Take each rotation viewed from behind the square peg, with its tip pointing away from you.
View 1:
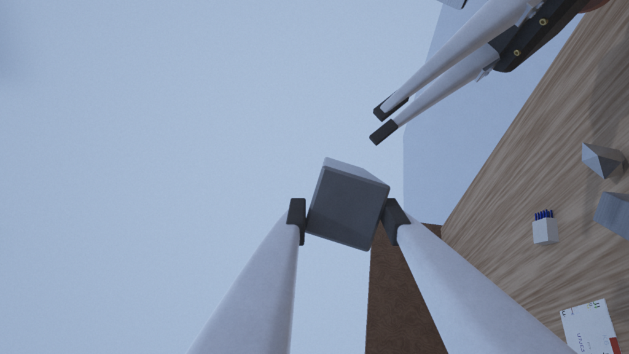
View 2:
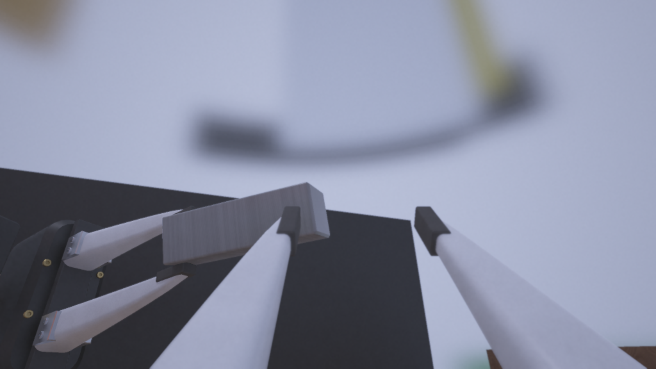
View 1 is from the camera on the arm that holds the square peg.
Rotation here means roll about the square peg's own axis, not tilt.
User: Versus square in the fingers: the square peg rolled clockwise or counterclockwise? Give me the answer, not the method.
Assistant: clockwise

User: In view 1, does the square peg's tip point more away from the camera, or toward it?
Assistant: away

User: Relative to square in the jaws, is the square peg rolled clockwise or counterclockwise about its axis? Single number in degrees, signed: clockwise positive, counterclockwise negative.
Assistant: 17.2
